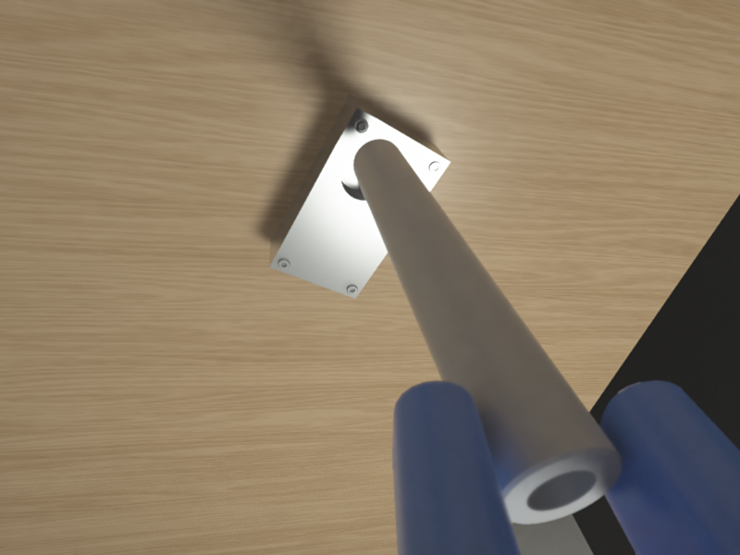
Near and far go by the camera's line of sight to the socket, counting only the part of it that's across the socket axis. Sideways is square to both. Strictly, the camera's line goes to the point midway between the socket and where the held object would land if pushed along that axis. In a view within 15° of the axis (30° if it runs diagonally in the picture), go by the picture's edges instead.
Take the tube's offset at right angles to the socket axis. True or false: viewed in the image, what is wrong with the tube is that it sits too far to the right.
True
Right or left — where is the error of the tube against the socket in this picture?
Right
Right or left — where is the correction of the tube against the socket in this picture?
Left
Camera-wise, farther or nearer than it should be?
Nearer
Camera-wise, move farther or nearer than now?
Farther
